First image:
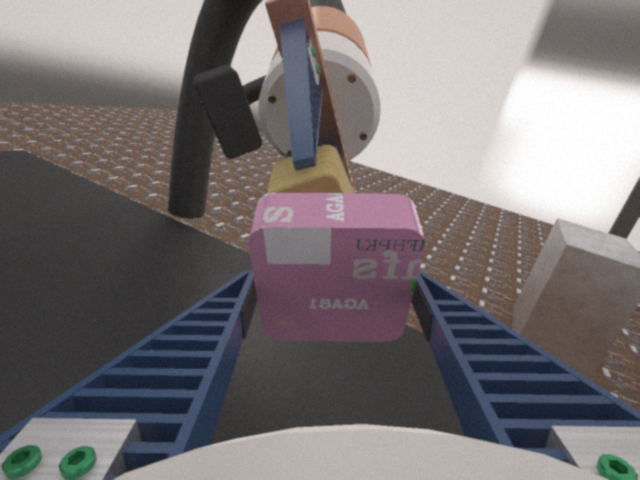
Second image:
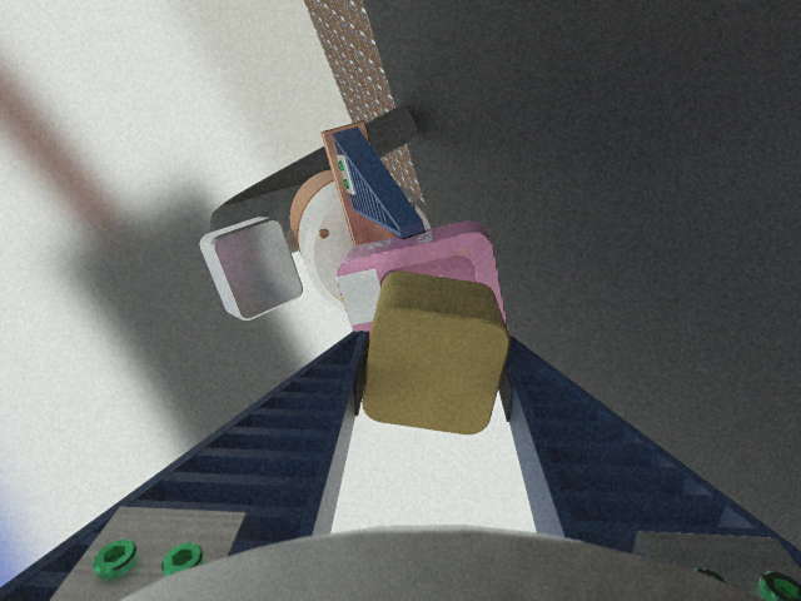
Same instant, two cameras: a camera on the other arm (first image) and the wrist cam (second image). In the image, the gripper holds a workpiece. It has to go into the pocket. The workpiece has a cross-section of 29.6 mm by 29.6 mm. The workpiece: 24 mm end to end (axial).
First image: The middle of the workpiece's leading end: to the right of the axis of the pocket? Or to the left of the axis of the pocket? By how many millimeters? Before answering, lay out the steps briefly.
Leading end at (312, 213), pocket at (326, 263)
Gap along the axis ≈ 27.7 mm
Pushed straight in, it lands at (309, 263)
Its miss has a component of 17.3 px left
Scale that way ≈ 2.96 px/mm
Offset = 17.3 / 2.96 = 5.8 mm
Final answer: 5.8 mm left
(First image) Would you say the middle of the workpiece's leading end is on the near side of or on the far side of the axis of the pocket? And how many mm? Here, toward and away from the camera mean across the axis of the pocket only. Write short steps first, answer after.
The first image: leading end at (312, 213), pocket at (326, 263)
The second image: leading end at (431, 328), pocket at (433, 306)
Let g be the gap along the axis, d the offset away from the first image's camera, and s the offset to the right in the first image
s ≈ -5.8 mm
In the first image it looks 19.3 mm out along the axis: 0.7 g - 0.71 d - 0.02 s = 19.3
In the second image it looks -0.8 mm across the axis (right is positive): 0.98 d + 0.2 s = -0.8
Solving: g = 27.8 mm, d = 0.4 mm
Final answer: 0.4 mm to the far side
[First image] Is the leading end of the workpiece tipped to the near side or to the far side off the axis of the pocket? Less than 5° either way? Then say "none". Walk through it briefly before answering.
Leading end at (312, 213)
20 mm back along its center line: (313, 185)
If it were straight, that would be at (313, 185)
The difference has a component of 0.0 px to the far side
At about 1.96 px/mm, that's 0.0 / 1.96 = 0.0 mm
Its rear end leans asin(0.0 / 20) = 0° that way
Final answer: none
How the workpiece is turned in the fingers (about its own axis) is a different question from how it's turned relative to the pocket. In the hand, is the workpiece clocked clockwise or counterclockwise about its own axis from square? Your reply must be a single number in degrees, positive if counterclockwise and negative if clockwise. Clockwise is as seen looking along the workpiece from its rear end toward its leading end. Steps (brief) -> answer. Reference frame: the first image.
Across its leading end, its midline runs from (279, 224) to (346, 203)
Square in the fingers, that would run from (277, 220) to (347, 206)
So it's rolled about 7° clockwise
Final answer: -7
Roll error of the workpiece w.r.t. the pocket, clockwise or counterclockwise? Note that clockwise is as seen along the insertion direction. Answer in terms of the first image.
clockwise
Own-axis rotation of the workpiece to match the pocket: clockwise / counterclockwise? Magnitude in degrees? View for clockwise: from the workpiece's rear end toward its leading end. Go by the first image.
22° counterclockwise
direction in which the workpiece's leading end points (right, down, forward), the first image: [-0.01, 0.66, -0.75]
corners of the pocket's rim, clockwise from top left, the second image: (376, 272), (471, 251), (489, 338), (399, 355)
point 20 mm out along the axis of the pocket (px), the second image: (435, 334)
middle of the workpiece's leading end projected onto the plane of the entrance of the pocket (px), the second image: (430, 289)
